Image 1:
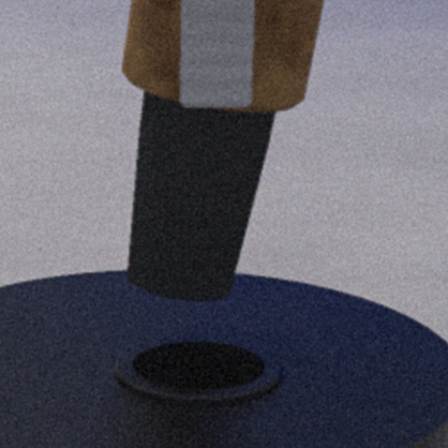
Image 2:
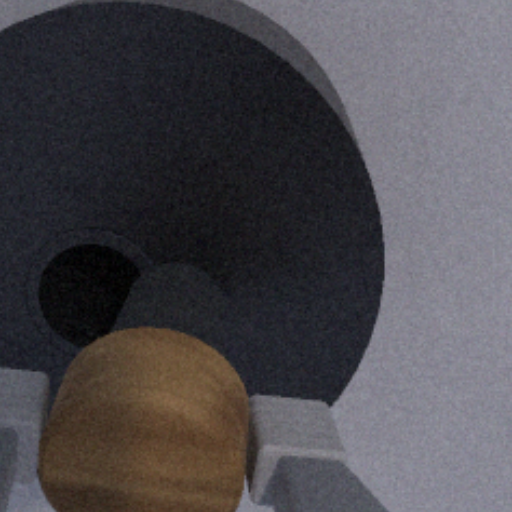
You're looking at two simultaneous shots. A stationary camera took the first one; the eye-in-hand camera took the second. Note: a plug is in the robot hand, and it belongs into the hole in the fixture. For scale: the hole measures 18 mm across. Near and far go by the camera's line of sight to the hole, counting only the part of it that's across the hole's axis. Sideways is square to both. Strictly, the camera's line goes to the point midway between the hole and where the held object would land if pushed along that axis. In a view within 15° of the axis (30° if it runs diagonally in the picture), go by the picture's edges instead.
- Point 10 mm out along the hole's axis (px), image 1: (200, 293)
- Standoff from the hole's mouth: 6.9 mm
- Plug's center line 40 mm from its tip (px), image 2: (141, 468)
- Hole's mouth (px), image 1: (198, 364)
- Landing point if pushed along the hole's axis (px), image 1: (177, 329)
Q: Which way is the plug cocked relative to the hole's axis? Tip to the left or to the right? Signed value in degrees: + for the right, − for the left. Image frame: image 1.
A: -8.0
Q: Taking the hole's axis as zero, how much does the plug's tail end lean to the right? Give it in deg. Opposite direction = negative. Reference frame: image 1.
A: 8.0
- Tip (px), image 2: (176, 306)
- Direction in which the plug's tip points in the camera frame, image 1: [-0.13, 0.88, 0.45]
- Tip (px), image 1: (178, 282)
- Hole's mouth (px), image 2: (93, 298)
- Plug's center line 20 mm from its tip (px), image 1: (202, 141)
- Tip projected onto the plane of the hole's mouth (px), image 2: (180, 291)
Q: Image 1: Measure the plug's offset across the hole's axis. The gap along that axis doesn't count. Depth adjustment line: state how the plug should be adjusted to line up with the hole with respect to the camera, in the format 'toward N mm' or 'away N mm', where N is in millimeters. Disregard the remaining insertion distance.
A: toward 13.8 mm
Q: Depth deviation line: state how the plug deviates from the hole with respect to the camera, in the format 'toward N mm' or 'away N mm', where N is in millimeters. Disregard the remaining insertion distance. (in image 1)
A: away 13.8 mm
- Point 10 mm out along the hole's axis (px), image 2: (81, 320)
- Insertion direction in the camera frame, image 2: [0.08, -0.43, 0.90]
